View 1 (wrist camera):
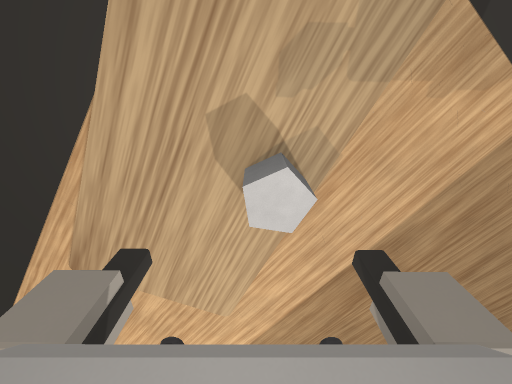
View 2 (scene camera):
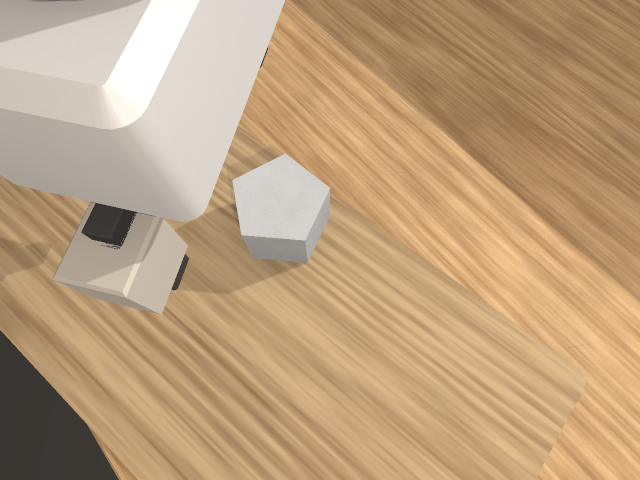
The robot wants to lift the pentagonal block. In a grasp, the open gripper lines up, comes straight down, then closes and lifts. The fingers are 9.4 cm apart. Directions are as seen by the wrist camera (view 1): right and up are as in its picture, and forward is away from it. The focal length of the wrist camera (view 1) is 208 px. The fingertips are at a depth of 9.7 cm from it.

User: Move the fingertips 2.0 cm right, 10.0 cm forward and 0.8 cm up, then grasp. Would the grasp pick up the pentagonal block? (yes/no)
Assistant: yes

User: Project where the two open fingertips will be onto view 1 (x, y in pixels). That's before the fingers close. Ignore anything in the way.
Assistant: (225, 215) and (324, 216)

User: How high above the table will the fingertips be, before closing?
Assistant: 2.4 cm
